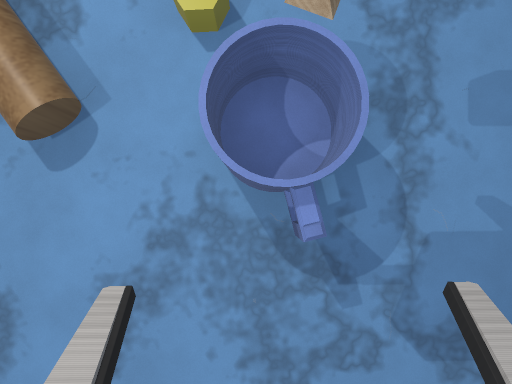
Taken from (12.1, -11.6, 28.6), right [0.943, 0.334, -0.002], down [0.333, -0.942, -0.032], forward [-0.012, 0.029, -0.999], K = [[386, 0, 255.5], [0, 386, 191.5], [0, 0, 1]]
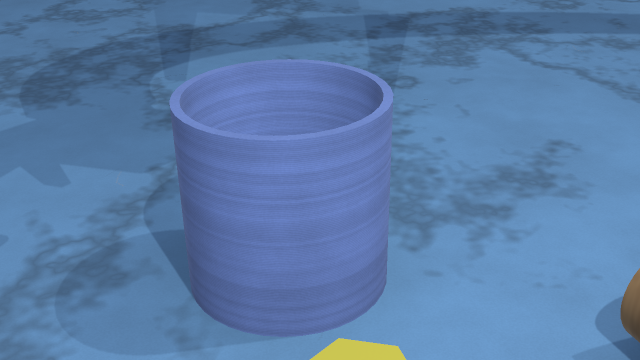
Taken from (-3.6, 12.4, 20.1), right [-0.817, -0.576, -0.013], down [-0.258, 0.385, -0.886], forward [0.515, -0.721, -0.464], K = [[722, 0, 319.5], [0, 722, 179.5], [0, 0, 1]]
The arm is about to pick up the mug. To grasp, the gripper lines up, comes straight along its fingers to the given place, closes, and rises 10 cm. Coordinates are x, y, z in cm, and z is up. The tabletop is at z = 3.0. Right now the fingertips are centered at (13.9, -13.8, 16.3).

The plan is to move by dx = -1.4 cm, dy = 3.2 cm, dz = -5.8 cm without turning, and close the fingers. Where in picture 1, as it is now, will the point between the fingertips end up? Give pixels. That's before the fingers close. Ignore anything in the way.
(272, 185)

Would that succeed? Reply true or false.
false
